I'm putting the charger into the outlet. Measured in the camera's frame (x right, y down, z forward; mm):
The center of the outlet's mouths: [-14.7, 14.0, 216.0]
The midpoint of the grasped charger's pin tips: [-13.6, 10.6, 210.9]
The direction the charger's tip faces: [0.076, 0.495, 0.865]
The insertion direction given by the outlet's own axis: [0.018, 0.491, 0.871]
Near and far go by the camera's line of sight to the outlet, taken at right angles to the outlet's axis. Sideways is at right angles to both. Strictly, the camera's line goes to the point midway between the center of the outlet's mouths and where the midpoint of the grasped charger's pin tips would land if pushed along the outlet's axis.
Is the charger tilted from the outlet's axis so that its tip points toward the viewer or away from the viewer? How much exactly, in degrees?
toward, 1 deg

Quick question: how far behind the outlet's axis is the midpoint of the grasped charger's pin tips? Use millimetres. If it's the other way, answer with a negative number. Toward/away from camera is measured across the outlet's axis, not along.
0.2

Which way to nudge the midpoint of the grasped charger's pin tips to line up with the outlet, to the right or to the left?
left
